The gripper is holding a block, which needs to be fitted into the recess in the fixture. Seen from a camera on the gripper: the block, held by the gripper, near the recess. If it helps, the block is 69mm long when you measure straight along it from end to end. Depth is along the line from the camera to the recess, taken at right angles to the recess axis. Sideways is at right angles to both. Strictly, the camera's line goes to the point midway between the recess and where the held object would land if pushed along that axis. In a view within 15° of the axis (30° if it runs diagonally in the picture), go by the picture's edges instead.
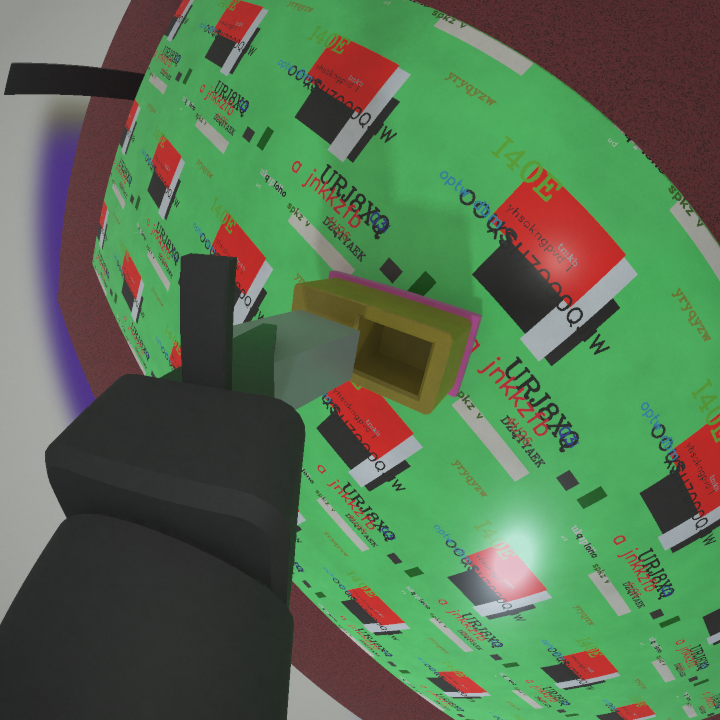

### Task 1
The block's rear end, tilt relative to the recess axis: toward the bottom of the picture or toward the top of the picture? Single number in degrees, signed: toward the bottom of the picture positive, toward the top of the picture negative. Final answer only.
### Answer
-1
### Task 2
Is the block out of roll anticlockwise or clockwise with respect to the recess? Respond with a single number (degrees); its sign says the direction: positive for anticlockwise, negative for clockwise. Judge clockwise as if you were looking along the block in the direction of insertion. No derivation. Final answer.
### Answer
0
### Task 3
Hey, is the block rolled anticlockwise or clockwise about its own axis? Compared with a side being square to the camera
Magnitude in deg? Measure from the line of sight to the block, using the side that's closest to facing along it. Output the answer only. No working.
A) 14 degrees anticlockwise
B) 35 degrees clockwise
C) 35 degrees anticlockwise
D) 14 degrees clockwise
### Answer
B
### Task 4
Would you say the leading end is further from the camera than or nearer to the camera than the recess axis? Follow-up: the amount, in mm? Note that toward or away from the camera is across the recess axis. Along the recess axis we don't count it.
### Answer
22.0 mm further
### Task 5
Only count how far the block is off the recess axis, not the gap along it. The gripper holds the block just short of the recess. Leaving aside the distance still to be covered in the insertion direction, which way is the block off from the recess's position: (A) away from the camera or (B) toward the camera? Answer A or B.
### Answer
A
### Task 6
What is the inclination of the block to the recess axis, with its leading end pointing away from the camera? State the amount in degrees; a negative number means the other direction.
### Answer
0
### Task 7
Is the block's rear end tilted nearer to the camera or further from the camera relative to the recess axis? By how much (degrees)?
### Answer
0 degrees
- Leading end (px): [325, 343]
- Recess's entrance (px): [387, 356]
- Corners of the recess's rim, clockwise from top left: [358, 317], [431, 343], [416, 397], [349, 368]
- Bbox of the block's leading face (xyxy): [295, 309, 360, 378]
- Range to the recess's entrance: 19.6 cm
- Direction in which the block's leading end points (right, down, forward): [0.52, -0.26, 0.81]
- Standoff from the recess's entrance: 16.8 mm
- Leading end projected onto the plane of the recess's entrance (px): [342, 336]
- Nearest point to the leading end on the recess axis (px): [372, 365]
